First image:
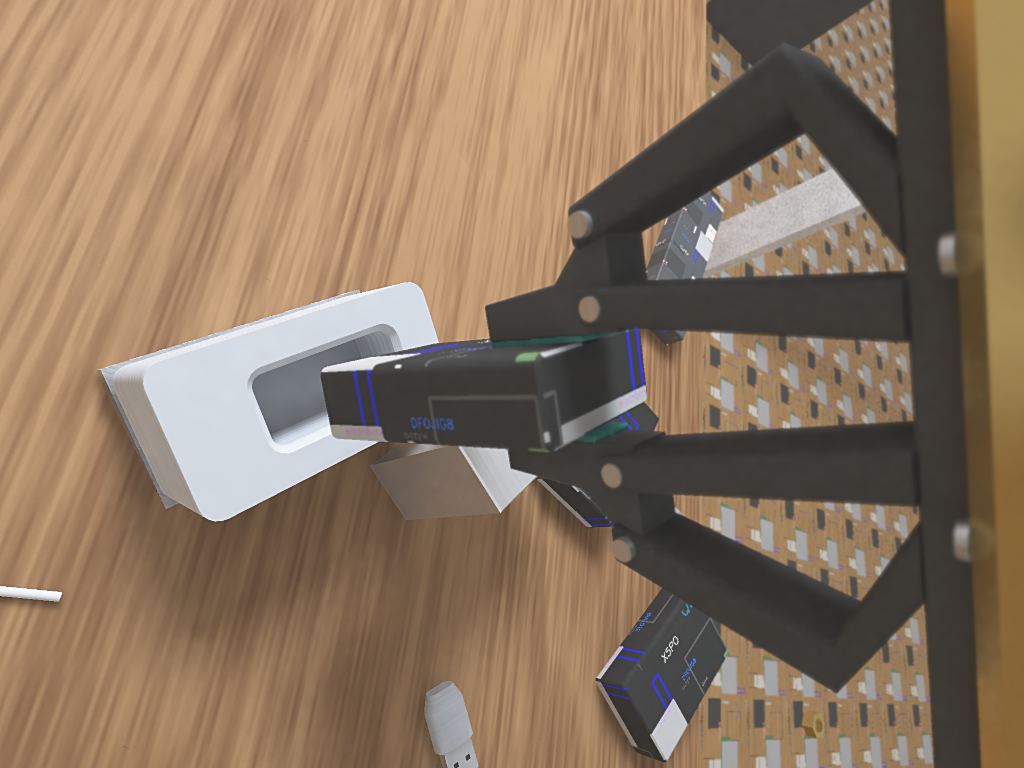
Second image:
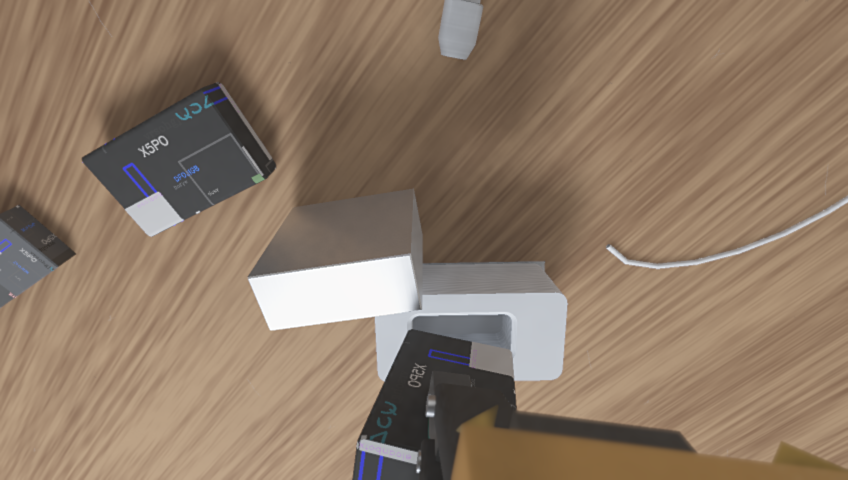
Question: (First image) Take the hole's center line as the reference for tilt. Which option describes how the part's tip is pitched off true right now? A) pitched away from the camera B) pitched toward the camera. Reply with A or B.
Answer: B
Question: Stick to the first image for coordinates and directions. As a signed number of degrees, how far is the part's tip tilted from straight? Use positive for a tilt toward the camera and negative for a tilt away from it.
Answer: +9°
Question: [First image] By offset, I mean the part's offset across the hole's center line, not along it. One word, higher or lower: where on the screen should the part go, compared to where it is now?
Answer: higher
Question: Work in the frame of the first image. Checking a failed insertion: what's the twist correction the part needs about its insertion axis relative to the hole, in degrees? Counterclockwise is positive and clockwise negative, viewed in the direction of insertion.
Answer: 9°
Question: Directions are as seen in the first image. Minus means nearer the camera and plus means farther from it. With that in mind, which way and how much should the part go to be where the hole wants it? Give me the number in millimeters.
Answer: -5 mm
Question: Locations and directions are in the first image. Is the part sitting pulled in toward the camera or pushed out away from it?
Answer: Pushed out away from the camera, 5 mm.
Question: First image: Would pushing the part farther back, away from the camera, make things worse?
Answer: Yes
